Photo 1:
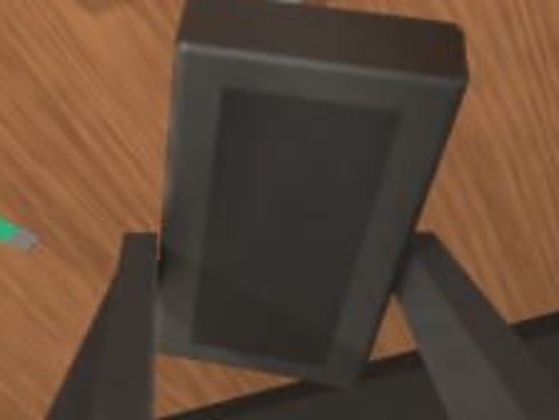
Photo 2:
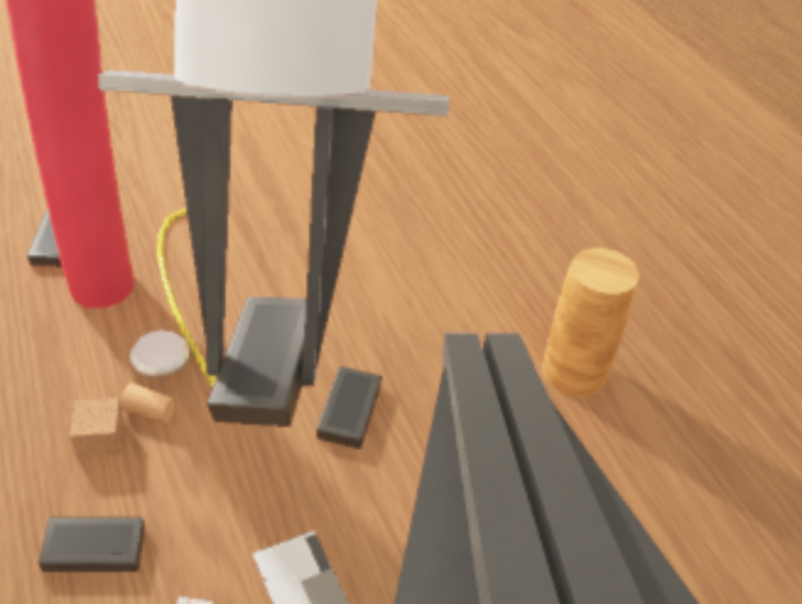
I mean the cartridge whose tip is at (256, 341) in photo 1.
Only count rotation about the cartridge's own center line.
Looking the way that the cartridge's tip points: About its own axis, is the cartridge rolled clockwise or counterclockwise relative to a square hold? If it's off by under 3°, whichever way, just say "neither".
Clockwise
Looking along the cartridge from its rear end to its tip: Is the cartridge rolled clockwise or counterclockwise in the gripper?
Clockwise
